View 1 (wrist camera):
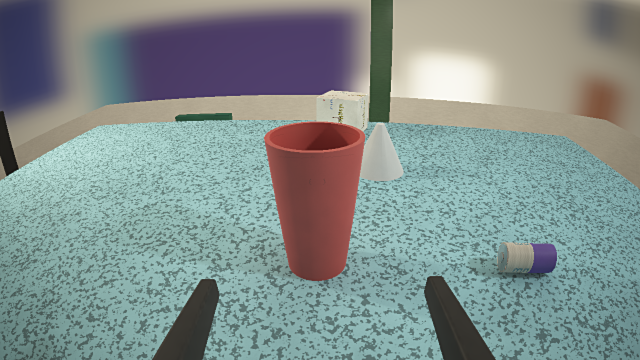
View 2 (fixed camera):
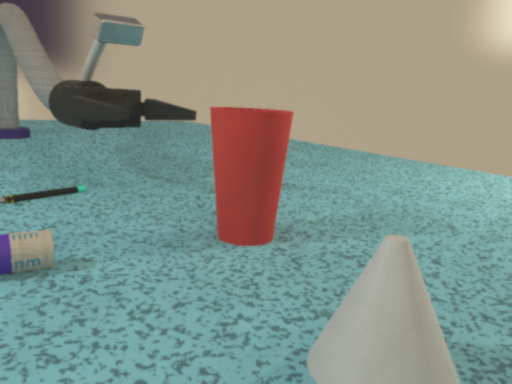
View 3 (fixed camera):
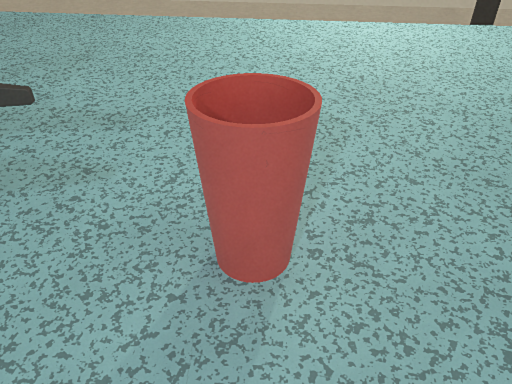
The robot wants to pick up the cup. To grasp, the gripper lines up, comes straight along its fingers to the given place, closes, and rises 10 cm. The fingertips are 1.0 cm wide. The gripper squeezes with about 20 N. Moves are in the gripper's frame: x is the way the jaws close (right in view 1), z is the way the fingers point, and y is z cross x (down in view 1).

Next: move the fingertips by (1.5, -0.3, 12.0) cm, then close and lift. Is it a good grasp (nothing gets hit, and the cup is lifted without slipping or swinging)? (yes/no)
no
